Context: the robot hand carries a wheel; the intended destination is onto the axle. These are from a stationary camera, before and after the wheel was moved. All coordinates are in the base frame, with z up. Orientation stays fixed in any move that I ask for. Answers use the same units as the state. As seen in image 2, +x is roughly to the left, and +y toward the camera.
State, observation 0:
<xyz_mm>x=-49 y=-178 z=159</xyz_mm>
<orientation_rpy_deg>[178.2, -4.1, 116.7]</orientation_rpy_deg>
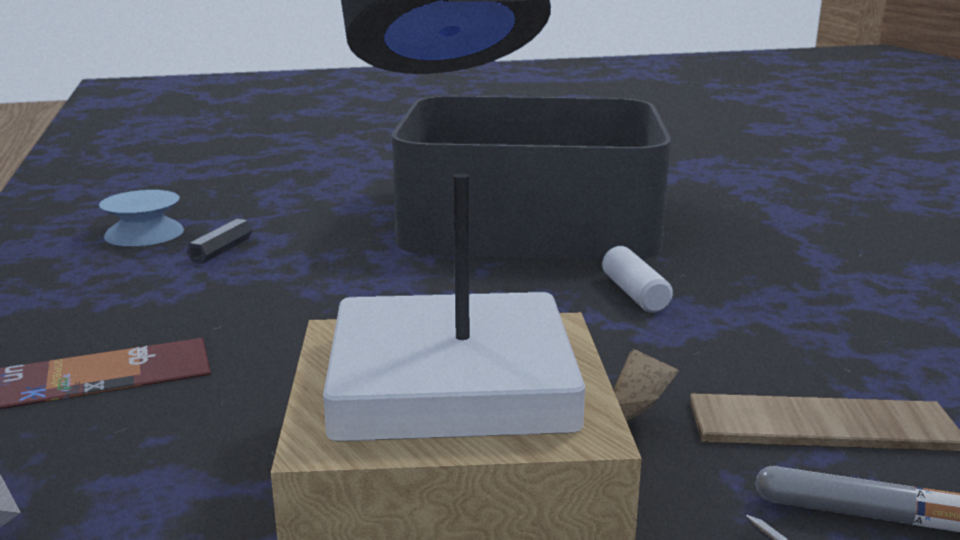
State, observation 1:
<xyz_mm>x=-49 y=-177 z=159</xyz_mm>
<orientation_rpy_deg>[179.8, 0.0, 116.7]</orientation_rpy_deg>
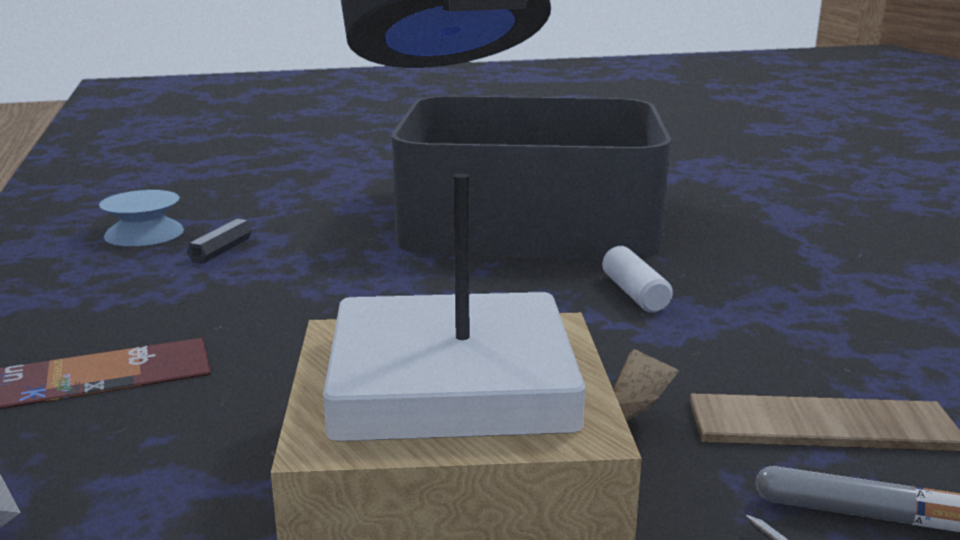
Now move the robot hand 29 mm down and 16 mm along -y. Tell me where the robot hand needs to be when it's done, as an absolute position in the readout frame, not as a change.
x=-49 y=-193 z=130
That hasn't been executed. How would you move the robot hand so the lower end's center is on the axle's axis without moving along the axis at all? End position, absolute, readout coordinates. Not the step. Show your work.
Now at x=-49 y=-177 z=159
Move by x=-3 y=-3 z=0
x: -49 - 3 = -52
y: -177 - 3 = -180
z: 159 + 0 = 159
Answer: x=-52 y=-180 z=159
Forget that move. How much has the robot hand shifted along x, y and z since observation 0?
x=0 y=1 z=0
